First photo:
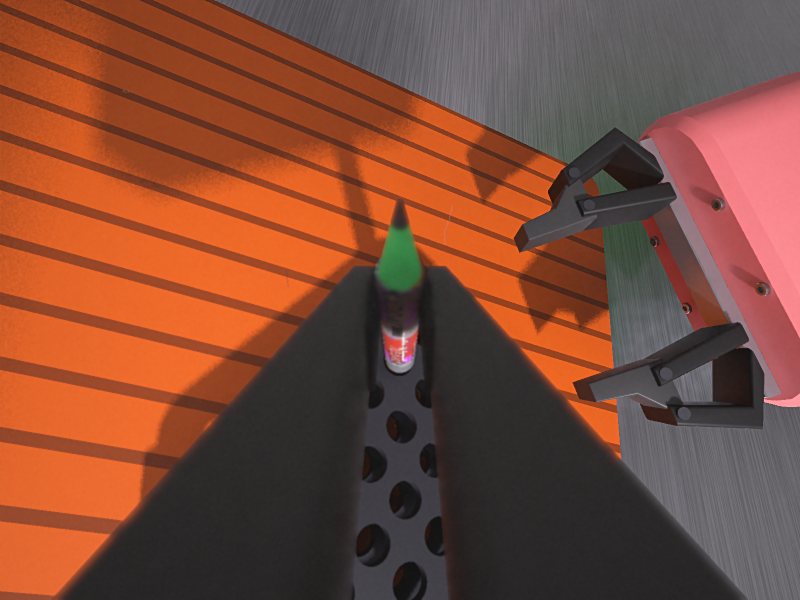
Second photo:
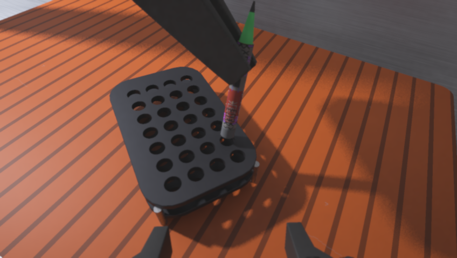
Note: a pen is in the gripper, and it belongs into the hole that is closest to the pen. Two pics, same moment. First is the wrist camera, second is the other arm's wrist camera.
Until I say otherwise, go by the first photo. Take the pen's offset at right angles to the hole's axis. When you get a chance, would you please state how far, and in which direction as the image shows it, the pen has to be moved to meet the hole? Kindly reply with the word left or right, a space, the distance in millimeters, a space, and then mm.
right 1 mm
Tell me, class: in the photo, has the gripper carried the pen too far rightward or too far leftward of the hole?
It has carried it too far leftward.
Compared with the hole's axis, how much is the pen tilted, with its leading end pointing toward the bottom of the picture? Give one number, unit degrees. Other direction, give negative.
1.0
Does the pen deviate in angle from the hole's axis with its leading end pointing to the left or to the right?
Right
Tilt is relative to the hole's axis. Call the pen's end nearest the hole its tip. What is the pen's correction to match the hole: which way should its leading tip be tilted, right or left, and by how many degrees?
Left, 21.0 degrees
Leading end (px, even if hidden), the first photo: [400, 359]
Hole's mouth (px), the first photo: [398, 360]
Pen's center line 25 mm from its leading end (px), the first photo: [400, 336]
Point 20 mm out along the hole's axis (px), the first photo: [421, 345]
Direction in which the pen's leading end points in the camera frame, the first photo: [0.00, 0.40, 0.92]
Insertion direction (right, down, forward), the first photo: [-0.36, 0.36, 0.86]
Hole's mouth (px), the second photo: [227, 140]
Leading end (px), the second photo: [227, 136]
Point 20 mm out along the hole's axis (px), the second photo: [228, 121]
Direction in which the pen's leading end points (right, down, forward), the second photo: [-0.18, 0.84, 0.50]
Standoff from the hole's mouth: 4 mm
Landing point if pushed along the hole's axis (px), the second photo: [226, 139]
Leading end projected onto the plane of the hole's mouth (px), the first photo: [396, 361]
